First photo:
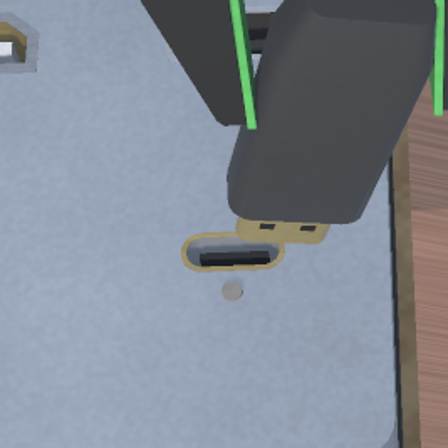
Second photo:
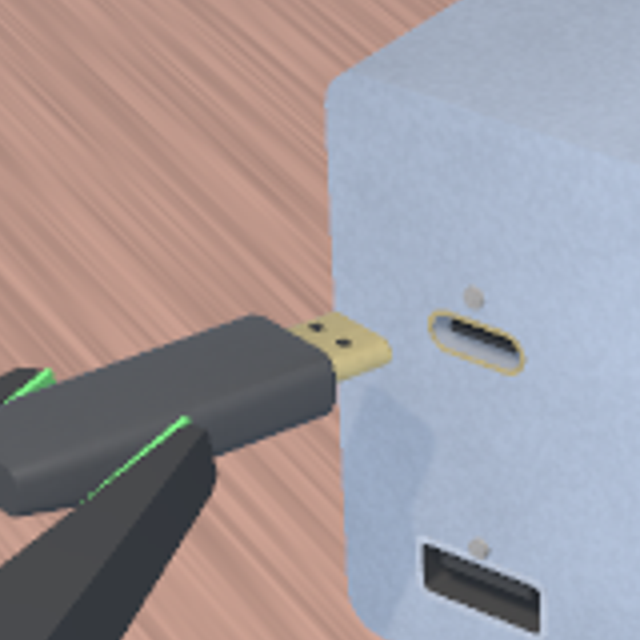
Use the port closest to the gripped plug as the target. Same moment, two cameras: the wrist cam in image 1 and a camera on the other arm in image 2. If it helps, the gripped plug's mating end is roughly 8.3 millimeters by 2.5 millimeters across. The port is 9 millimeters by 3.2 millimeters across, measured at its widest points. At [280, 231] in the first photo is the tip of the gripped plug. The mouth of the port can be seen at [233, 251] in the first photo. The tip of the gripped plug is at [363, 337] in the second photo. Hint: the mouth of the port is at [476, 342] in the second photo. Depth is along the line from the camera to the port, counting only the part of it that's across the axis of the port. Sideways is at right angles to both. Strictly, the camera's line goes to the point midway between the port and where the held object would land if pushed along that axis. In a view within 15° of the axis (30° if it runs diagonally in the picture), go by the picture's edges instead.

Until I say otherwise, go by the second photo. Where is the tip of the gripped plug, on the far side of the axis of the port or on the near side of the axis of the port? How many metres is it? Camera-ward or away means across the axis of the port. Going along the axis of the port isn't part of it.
Far side, 0.002 m
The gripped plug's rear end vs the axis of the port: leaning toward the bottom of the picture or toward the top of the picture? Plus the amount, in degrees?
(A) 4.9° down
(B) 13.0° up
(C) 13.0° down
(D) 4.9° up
B
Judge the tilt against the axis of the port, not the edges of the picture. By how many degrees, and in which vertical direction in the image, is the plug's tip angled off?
13.0° down
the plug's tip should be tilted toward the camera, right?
no
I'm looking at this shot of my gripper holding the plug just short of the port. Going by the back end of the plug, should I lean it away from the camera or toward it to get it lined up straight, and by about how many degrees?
Toward the camera, 8.4°
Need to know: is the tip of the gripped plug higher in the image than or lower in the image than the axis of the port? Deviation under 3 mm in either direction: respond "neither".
Higher
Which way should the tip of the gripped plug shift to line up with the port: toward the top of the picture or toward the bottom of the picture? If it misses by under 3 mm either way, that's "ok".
Down
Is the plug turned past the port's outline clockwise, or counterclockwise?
counterclockwise
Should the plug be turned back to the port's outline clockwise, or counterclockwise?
clockwise
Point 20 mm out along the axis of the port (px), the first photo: [204, 133]
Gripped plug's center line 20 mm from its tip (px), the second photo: [162, 410]
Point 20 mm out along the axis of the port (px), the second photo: [330, 451]
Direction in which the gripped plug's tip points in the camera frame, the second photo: [0.75, -0.32, 0.57]
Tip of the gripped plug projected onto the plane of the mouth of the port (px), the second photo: [424, 293]
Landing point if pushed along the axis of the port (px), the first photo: [288, 276]
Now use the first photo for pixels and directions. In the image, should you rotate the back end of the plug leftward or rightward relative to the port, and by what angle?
Leftward, 14.2°
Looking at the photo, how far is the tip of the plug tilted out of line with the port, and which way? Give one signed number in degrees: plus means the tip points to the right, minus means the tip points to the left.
-14.2°
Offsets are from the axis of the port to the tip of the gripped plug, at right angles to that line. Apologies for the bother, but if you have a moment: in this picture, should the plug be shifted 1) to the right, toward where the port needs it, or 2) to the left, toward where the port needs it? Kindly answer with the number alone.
2
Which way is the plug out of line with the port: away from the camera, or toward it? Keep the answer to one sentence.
It is out of line toward the camera.
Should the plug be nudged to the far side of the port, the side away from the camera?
Yes
